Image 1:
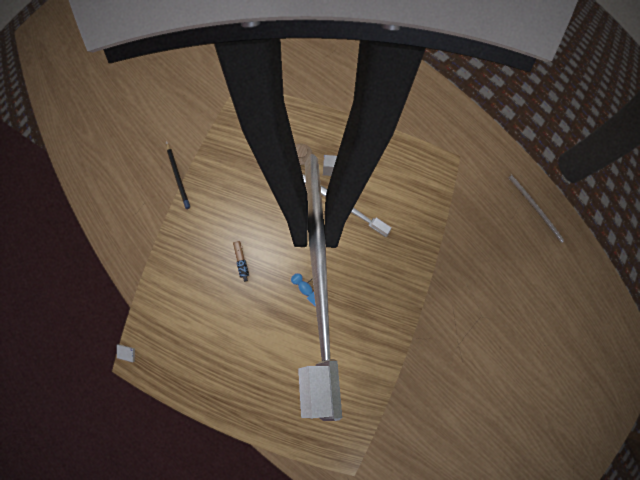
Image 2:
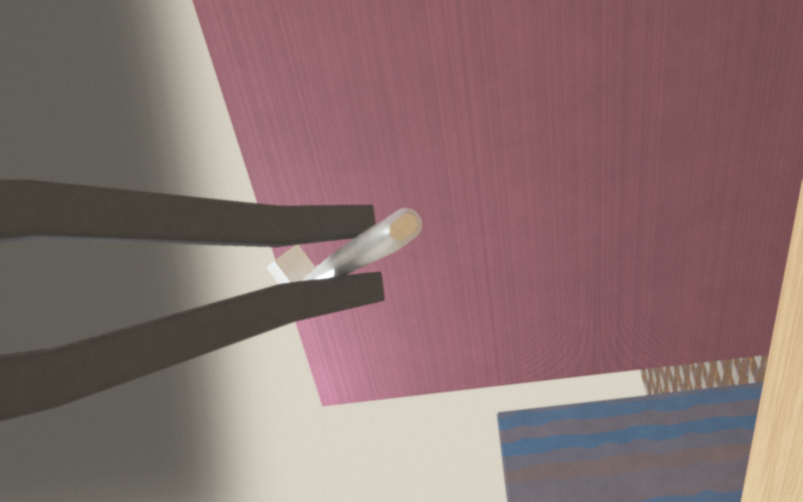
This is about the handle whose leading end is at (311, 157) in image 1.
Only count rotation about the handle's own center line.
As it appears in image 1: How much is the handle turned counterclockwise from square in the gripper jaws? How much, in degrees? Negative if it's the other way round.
-30
